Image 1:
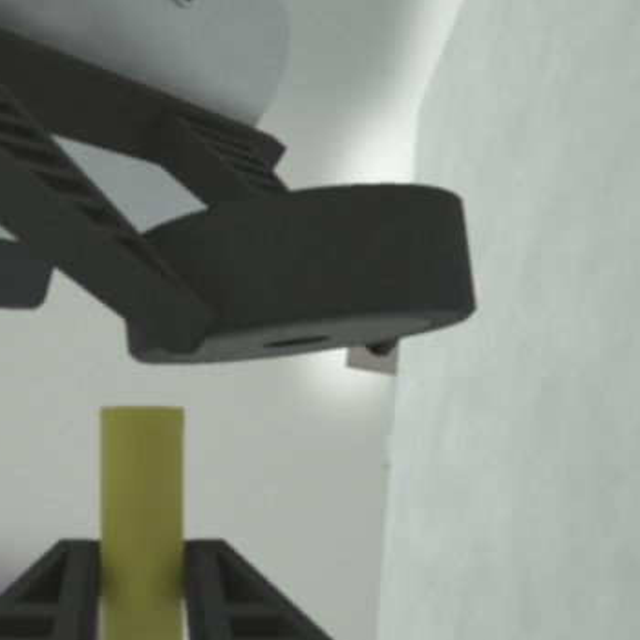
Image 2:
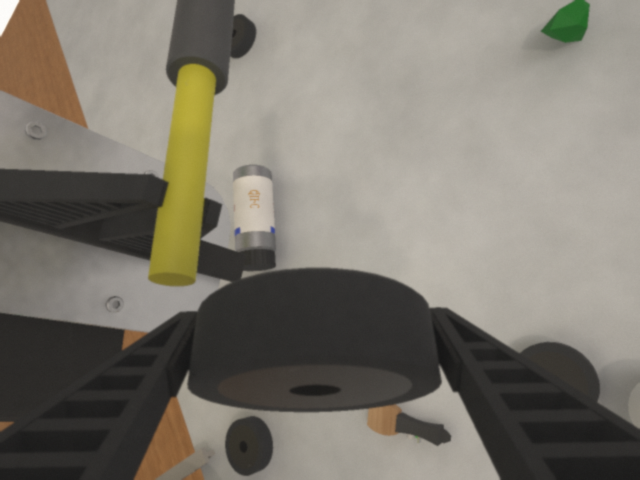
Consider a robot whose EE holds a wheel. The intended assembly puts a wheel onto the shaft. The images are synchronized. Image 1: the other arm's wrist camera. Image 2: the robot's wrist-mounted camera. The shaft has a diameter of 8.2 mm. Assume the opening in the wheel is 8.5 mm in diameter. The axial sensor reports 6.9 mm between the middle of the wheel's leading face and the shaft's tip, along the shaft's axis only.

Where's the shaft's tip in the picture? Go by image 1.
[142, 408]
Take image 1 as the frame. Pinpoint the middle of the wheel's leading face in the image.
[296, 342]
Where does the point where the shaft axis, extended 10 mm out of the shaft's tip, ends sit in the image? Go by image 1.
[142, 304]
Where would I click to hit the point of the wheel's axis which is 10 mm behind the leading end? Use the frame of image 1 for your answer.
[286, 259]
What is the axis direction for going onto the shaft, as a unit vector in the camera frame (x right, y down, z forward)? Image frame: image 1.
[0.00, 1.00, 0.05]
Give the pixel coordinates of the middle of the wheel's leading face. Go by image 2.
[314, 317]
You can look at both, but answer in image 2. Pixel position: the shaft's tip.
[172, 279]
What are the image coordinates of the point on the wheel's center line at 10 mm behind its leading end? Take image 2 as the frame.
[314, 375]
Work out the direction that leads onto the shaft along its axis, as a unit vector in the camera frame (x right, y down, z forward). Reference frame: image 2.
[-0.02, -0.91, 0.41]
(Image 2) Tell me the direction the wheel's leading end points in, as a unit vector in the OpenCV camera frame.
[-0.02, -0.84, 0.54]
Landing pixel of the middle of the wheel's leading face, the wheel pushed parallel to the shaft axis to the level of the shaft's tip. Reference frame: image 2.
[313, 280]
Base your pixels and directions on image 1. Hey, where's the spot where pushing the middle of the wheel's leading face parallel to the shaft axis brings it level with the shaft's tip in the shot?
[295, 399]
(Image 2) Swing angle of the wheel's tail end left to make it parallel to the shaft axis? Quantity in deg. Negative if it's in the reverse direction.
-2
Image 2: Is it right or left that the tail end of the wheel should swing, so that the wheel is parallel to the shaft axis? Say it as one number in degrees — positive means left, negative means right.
-2
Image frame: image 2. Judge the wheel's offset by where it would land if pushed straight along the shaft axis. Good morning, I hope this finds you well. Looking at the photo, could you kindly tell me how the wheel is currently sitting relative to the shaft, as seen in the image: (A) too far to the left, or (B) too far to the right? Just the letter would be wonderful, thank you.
B
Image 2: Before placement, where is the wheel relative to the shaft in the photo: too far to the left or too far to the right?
It's too far to the right.
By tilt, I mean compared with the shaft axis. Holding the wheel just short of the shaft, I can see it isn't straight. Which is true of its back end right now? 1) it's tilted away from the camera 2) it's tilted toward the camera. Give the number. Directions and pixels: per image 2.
2
